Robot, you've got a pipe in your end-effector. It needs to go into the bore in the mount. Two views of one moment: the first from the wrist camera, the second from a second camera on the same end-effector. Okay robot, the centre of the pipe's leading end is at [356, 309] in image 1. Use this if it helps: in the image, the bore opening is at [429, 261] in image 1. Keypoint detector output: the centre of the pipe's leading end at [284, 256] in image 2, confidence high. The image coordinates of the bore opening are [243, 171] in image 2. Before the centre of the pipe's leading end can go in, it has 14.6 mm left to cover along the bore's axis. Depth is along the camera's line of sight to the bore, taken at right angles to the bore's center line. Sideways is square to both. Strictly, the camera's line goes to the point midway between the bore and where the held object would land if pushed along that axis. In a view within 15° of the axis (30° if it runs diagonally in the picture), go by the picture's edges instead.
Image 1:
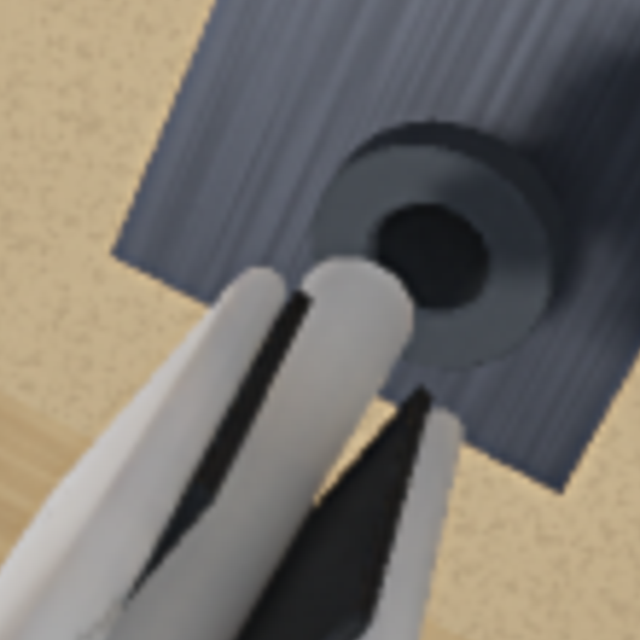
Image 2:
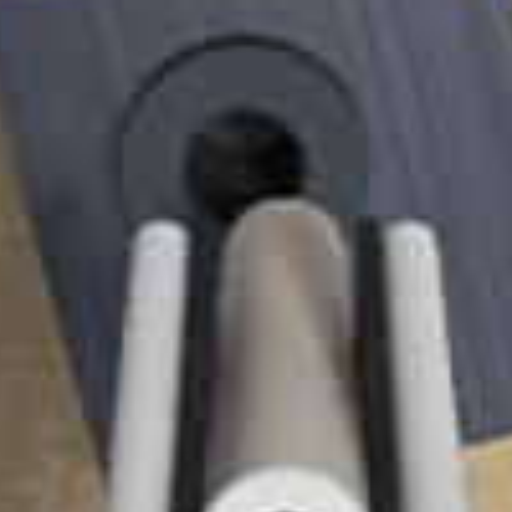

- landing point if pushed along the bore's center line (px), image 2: [280, 199]
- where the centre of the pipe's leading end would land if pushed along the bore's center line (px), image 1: [418, 219]
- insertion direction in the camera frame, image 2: [-0.02, -0.14, 0.99]
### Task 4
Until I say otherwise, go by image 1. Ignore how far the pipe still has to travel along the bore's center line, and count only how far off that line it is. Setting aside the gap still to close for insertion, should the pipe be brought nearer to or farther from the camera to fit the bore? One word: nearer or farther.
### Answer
farther
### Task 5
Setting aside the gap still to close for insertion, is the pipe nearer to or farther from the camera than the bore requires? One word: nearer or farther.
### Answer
nearer
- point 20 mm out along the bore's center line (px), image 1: [344, 393]
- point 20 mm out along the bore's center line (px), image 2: [244, 248]
